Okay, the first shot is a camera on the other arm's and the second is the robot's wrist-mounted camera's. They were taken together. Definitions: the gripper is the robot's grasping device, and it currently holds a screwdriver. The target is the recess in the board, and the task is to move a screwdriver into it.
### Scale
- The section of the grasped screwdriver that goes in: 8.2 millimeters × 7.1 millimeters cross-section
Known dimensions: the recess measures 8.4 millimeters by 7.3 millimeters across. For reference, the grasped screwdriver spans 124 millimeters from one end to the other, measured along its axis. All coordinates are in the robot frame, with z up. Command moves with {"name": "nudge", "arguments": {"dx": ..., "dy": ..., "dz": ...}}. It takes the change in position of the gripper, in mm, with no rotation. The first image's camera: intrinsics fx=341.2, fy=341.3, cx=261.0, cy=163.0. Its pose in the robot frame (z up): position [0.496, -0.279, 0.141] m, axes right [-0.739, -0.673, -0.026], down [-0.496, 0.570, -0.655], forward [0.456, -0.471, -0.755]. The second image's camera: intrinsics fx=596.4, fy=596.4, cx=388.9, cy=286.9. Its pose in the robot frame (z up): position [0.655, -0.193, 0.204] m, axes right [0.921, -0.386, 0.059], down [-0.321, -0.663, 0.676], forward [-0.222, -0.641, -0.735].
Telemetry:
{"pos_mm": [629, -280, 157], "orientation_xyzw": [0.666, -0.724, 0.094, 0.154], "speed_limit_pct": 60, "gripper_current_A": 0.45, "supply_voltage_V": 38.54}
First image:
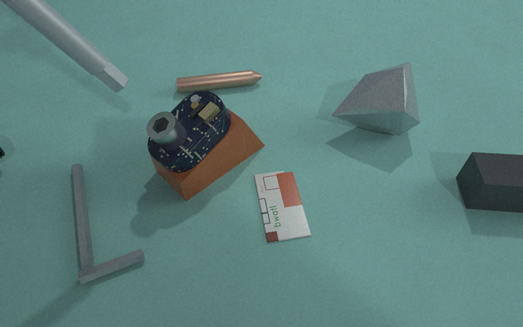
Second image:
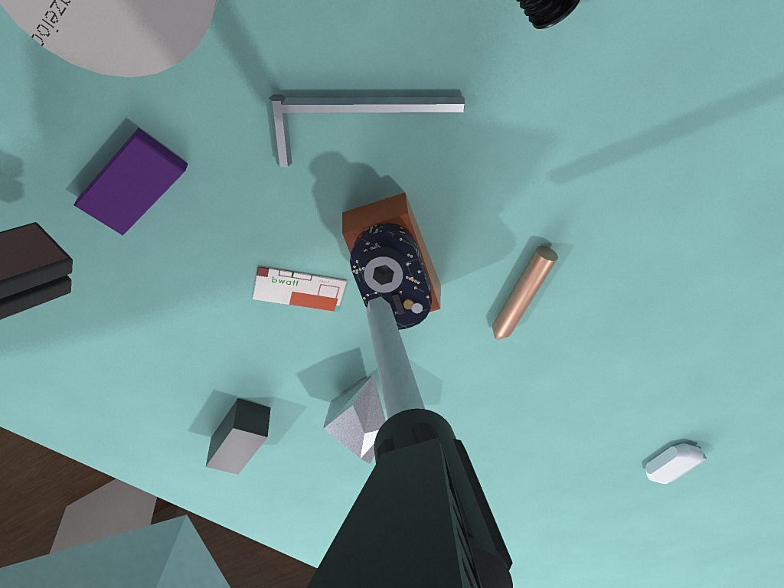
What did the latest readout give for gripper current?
0.45 A
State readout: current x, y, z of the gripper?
[629, -280, 157]
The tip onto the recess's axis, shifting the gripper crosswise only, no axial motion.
{"name": "nudge", "arguments": {"dx": 0, "dy": 0, "dz": 0}}
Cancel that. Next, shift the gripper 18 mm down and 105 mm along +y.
{"name": "nudge", "arguments": {"dx": 0, "dy": 105, "dz": -18}}
